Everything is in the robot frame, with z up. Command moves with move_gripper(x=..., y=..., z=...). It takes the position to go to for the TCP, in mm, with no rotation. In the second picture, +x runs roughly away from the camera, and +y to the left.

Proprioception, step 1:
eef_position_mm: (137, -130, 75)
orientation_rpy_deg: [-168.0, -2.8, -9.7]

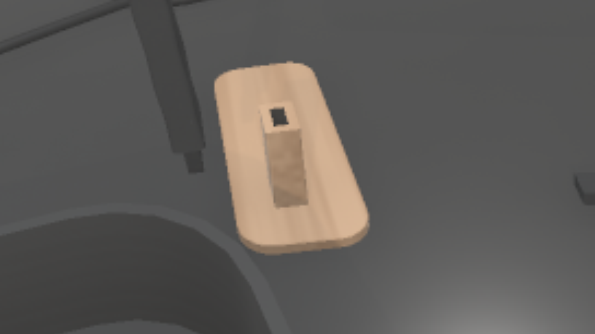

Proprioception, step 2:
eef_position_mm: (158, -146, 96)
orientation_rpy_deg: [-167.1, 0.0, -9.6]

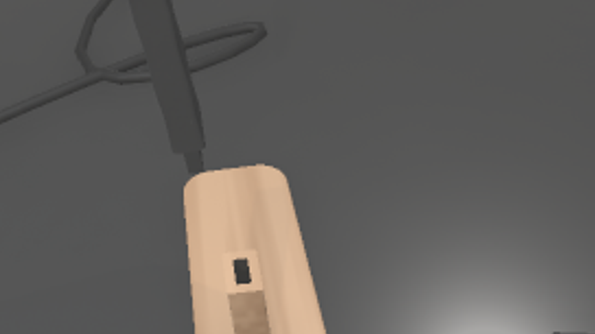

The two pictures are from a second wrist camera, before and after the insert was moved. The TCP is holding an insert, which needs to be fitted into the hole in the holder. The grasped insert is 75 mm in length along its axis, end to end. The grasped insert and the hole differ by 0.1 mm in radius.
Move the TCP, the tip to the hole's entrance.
move_gripper(x=157, y=-151, z=68)

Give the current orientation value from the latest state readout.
[-167.1, 0.0, -9.6]

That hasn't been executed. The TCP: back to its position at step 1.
move_gripper(x=137, y=-130, z=75)
